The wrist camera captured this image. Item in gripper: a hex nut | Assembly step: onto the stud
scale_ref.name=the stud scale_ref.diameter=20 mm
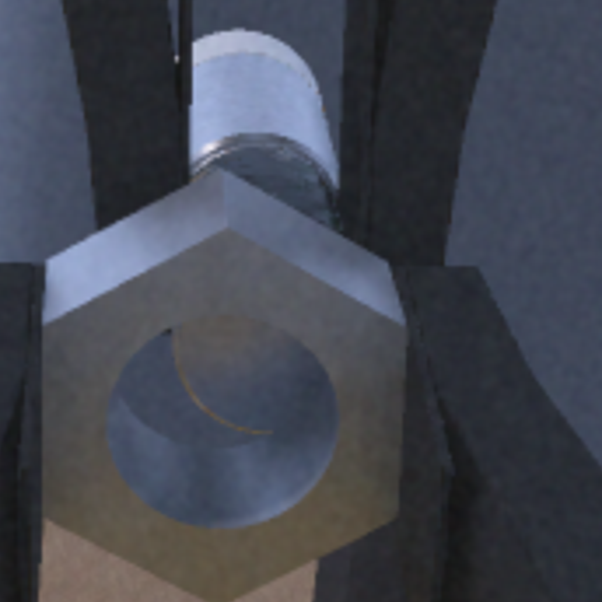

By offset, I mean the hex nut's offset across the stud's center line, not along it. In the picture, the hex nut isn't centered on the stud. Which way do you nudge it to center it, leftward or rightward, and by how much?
Rightward, 5.5 mm
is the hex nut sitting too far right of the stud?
no
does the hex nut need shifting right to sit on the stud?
yes
